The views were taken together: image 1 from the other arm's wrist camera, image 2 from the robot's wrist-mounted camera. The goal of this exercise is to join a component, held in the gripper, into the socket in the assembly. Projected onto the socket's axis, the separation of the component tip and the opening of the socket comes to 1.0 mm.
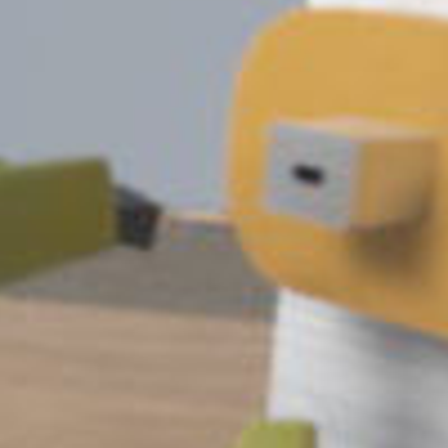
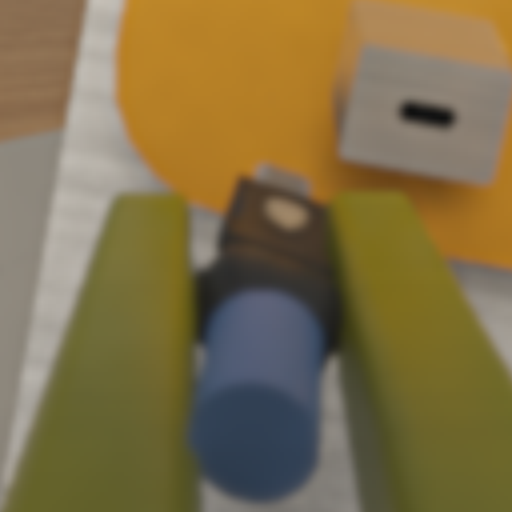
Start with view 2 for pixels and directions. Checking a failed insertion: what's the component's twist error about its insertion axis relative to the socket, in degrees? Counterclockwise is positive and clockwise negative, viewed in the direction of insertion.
-8.3°

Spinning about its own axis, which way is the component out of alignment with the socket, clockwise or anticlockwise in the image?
It's out clockwise.

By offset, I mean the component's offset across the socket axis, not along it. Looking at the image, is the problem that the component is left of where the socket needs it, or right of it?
It's left of it.

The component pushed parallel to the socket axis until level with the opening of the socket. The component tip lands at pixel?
x=282, y=174

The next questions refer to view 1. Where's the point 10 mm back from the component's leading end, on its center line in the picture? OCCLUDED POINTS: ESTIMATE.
x=144, y=217

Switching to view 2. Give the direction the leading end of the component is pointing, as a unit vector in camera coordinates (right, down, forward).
[0.09, -0.11, 0.99]

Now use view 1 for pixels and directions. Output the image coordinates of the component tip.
x=225, y=223

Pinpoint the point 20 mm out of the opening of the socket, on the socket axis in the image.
x=148, y=185

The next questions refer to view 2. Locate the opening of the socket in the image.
x=427, y=114

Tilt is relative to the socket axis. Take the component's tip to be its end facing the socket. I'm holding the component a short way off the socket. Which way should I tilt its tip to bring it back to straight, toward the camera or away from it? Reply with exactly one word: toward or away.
toward

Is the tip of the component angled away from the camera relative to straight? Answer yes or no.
yes

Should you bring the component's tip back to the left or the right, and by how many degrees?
The left, 1.6°

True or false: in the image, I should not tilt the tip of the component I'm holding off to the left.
False

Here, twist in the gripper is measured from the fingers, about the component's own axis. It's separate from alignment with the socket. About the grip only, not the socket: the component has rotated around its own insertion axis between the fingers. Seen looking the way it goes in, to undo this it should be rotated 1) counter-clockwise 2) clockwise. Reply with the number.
1

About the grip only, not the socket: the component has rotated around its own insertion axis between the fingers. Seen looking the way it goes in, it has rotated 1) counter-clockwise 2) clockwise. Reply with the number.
2

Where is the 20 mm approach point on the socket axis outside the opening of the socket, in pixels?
x=459, y=224

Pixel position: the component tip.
x=282, y=179

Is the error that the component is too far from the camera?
Yes

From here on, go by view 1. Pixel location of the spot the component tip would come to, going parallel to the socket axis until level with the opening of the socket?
x=232, y=222

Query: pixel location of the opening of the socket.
x=308, y=175

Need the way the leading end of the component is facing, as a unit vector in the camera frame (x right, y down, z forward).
[0.68, 0.07, 0.73]

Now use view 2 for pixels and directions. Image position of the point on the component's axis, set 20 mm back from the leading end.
x=273, y=262
